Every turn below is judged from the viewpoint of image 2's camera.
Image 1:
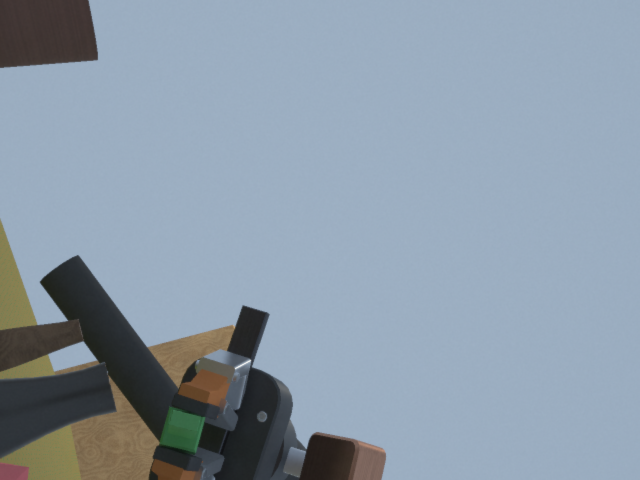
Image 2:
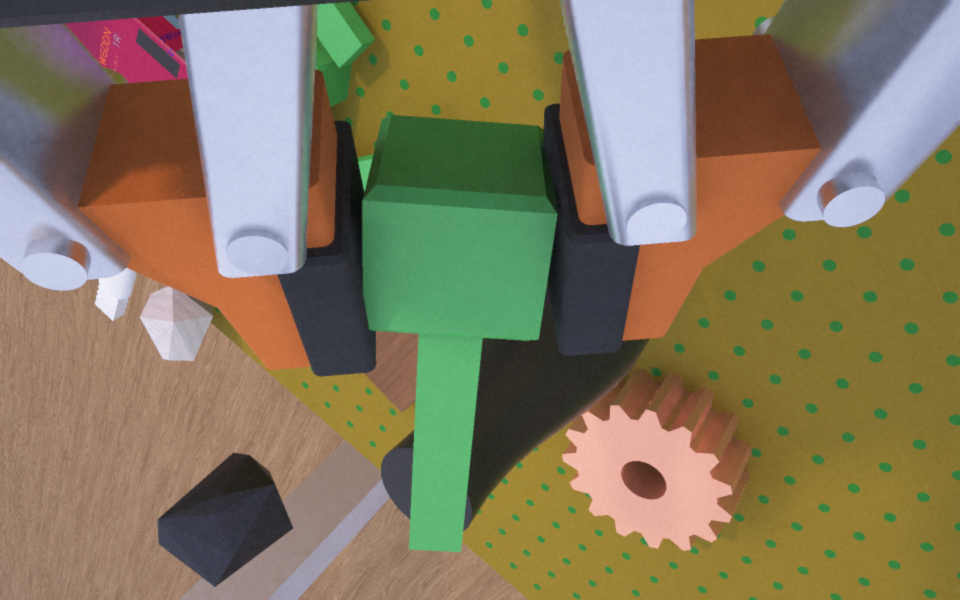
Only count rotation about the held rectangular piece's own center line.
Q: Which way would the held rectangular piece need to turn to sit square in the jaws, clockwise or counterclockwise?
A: Counterclockwise
